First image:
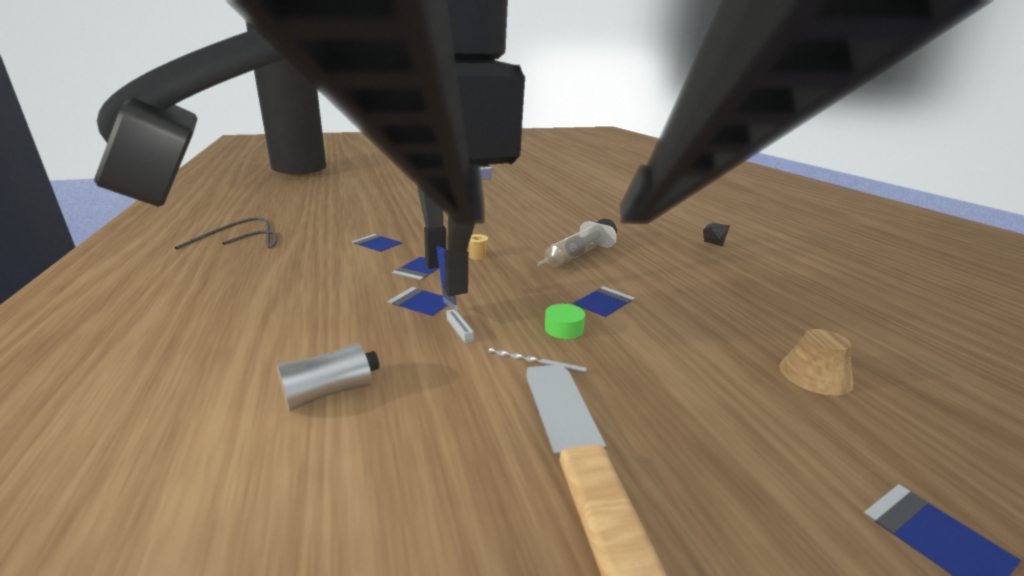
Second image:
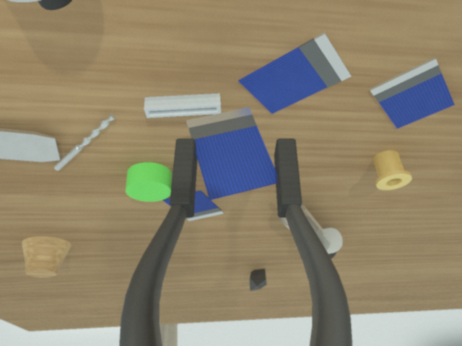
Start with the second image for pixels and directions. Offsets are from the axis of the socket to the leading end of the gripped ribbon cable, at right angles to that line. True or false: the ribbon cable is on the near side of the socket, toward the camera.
True

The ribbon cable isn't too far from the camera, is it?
No, it isn't.

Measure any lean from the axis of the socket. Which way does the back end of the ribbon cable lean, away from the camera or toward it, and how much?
Toward the camera, 2 degrees.

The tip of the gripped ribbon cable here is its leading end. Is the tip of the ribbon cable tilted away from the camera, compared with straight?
Yes

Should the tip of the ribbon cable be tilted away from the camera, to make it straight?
No

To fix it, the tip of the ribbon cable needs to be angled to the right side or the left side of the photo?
It needs to be angled to the right side.

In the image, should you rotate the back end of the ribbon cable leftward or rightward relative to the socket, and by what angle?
Leftward, 13°

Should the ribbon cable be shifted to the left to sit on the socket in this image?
Yes
